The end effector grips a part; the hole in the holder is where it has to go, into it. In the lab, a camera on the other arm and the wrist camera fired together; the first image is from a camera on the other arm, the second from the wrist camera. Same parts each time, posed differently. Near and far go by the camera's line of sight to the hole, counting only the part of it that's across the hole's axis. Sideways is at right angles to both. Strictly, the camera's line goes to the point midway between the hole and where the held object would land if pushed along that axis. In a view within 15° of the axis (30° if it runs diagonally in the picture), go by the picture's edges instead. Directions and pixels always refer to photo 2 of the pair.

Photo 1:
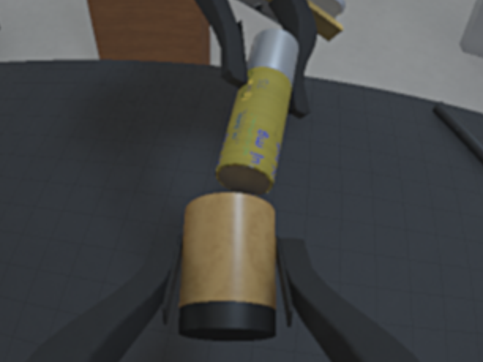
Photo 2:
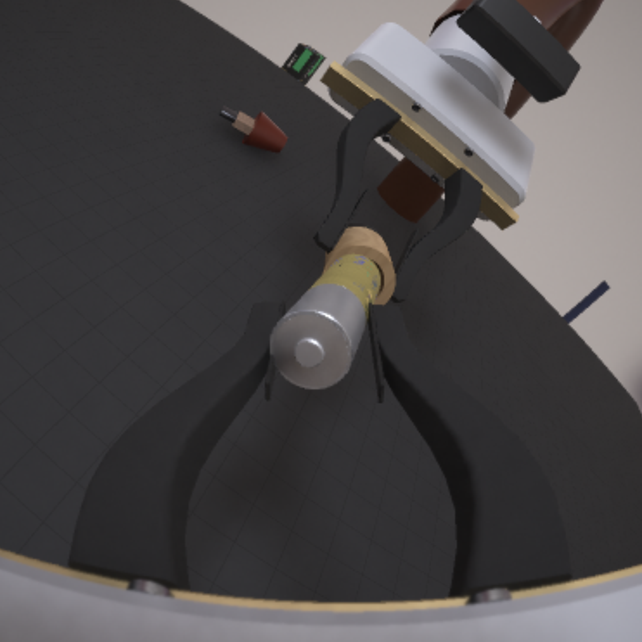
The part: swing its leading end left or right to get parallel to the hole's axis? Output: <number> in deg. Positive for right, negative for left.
-9
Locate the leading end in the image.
(354, 279)
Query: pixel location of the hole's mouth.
(359, 281)
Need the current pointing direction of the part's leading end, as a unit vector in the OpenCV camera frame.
[0.21, -0.31, 0.93]

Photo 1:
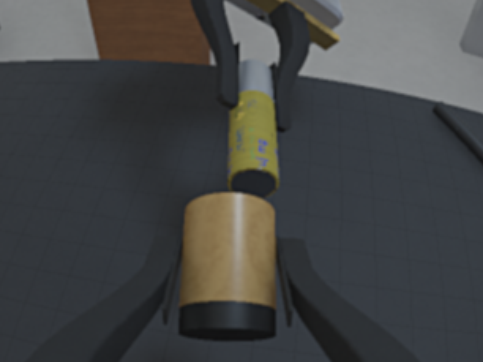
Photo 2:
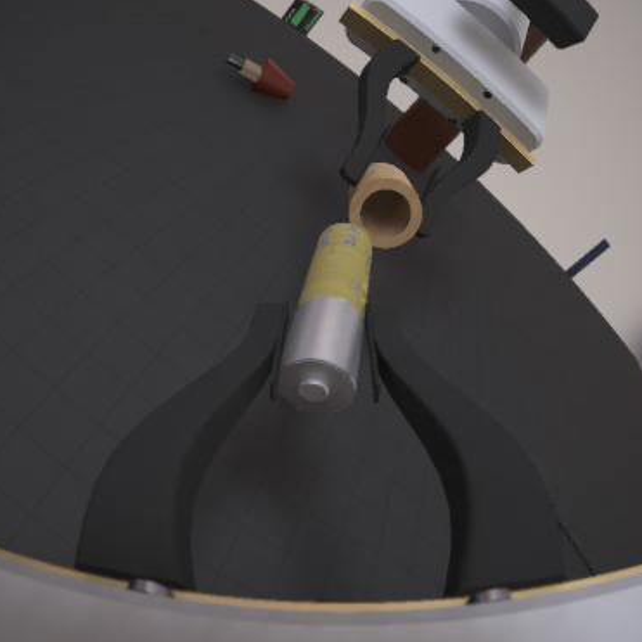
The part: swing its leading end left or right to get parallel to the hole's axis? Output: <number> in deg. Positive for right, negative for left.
-7
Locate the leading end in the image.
(345, 246)
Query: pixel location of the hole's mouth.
(385, 213)
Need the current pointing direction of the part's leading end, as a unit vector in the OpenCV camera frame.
[0.14, -0.61, 0.78]

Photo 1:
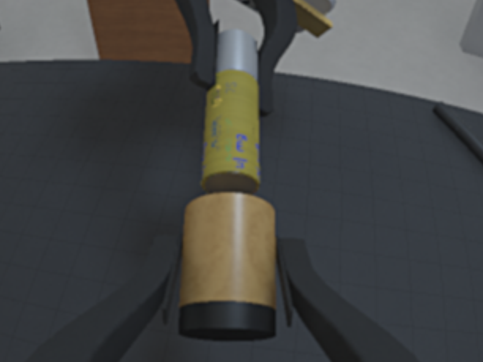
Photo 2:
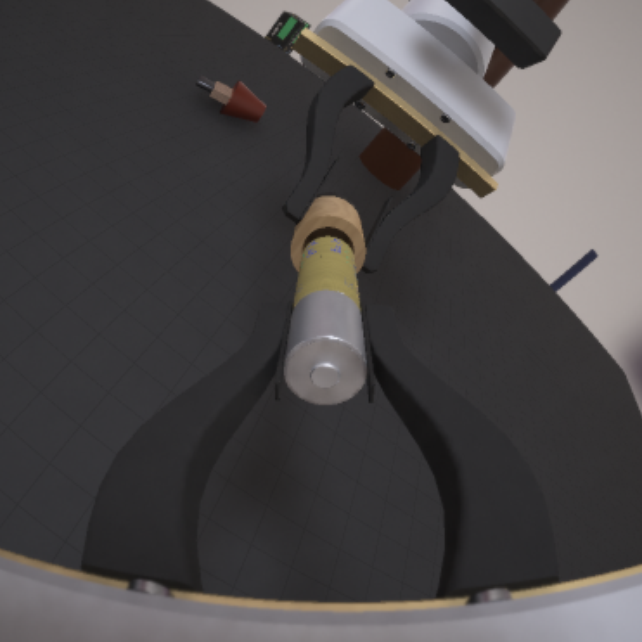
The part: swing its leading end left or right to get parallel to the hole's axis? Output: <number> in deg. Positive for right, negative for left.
0
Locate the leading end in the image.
(327, 261)
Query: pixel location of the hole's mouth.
(328, 251)
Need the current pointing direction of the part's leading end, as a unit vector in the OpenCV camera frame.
[0.02, -0.48, 0.88]

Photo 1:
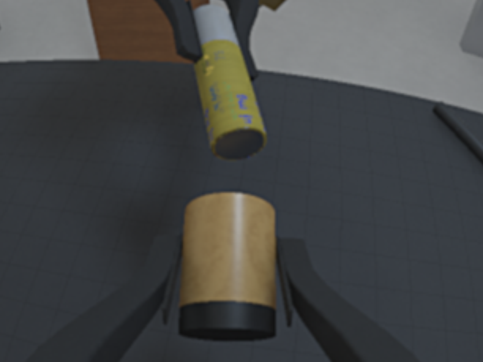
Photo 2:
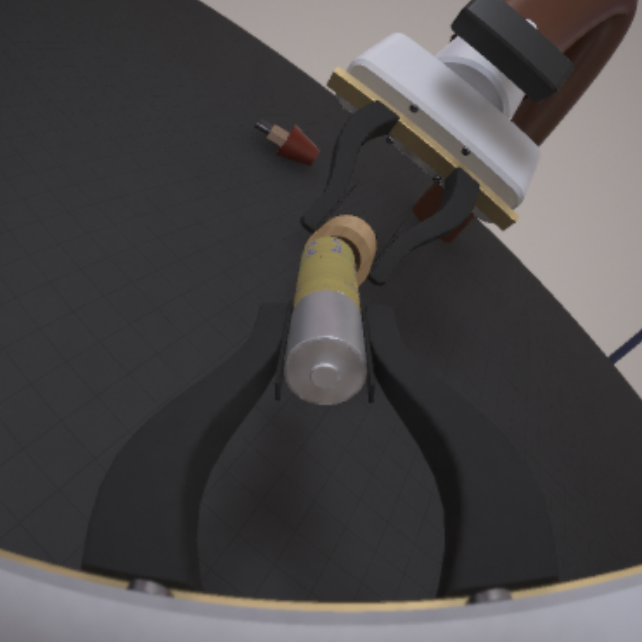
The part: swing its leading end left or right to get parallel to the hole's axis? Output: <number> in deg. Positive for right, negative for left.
9
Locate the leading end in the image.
(327, 261)
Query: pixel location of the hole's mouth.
(336, 259)
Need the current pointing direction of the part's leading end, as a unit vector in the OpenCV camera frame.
[0.02, -0.48, 0.88]

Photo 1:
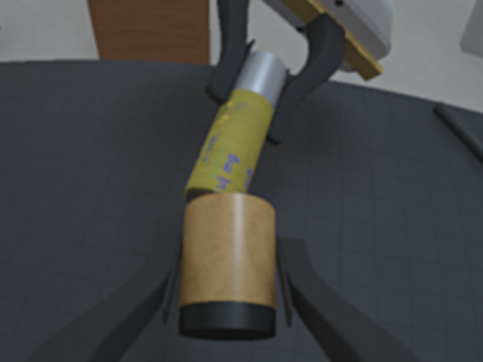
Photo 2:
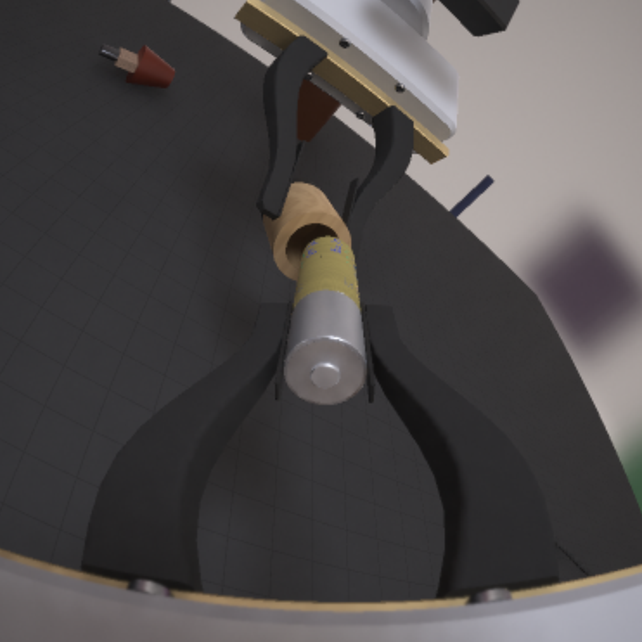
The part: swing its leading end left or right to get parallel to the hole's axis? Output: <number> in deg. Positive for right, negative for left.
-10
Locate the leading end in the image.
(327, 261)
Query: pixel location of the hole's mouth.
(313, 248)
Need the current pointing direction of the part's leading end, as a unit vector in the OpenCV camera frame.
[0.02, -0.48, 0.88]

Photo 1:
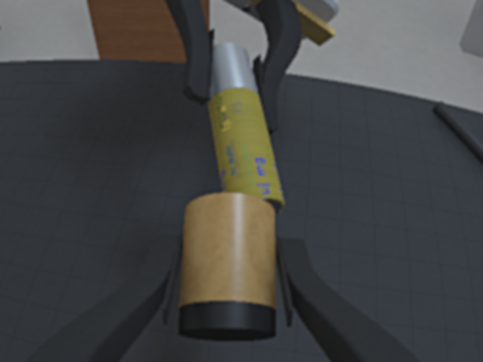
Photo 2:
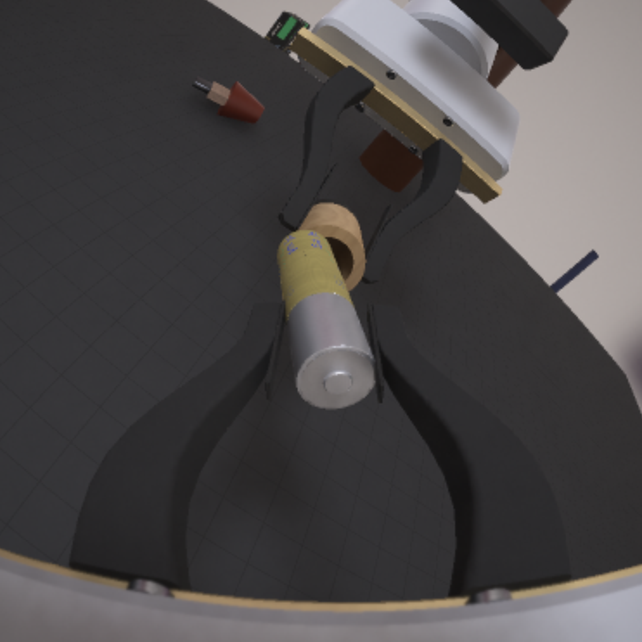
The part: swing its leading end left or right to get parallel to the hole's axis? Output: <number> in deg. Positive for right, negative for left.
10
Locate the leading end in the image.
(304, 254)
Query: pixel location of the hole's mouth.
(326, 262)
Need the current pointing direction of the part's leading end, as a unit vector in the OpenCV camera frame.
[-0.15, -0.54, 0.83]
